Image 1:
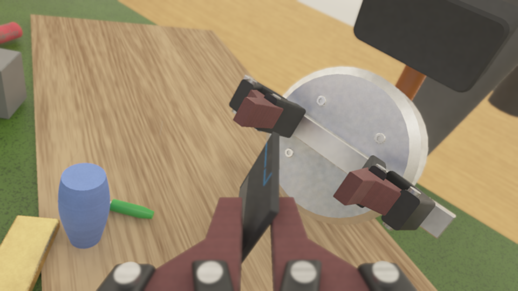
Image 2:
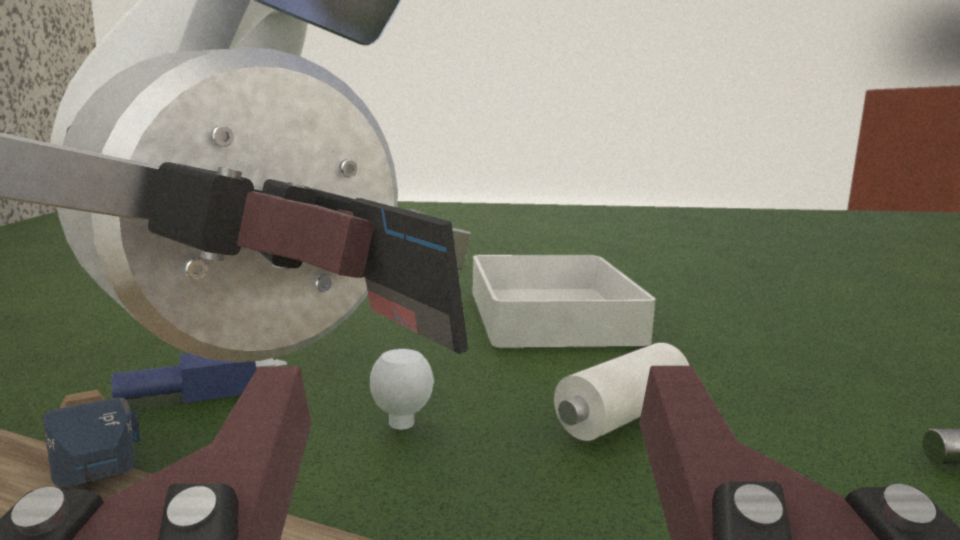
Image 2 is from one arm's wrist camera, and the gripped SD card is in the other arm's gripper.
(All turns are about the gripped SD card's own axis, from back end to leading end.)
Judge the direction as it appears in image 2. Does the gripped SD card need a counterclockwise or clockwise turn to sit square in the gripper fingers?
Clockwise
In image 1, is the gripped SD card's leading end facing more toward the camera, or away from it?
Away
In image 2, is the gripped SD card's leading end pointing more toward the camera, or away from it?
Toward
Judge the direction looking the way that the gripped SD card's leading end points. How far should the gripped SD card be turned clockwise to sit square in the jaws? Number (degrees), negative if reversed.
-25
